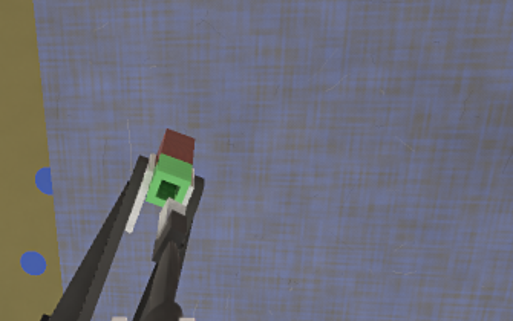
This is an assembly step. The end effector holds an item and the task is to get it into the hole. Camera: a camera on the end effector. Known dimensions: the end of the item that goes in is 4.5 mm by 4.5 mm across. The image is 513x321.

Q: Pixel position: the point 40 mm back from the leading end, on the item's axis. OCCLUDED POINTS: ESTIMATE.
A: [164, 292]

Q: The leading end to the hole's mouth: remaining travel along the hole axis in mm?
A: 15.3 mm

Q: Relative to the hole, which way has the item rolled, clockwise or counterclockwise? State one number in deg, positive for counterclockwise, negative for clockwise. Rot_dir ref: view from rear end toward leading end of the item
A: -7

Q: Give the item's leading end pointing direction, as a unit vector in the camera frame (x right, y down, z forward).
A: [0.10, -0.45, 0.89]

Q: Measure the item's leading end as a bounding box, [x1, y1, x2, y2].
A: [160, 196, 185, 221]

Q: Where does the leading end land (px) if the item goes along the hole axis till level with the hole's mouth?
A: [176, 184]

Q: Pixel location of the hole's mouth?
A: [167, 191]

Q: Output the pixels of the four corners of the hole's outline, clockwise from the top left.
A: [161, 179], [180, 186], [173, 203], [155, 196]

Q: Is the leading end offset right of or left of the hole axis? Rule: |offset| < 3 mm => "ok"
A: ok

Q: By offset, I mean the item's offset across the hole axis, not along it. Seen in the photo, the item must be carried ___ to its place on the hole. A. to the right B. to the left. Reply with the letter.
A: B

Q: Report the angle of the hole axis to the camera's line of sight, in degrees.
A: 23 degrees

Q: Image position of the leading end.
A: [172, 209]

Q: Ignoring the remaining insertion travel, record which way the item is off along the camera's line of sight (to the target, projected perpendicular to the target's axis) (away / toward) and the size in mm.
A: Toward, 2.3 mm

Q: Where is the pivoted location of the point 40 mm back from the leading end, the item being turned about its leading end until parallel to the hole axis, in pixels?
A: [159, 299]

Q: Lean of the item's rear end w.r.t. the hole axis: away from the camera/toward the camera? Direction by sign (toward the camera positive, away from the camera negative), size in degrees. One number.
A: 2

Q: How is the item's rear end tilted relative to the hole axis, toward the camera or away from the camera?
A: Toward
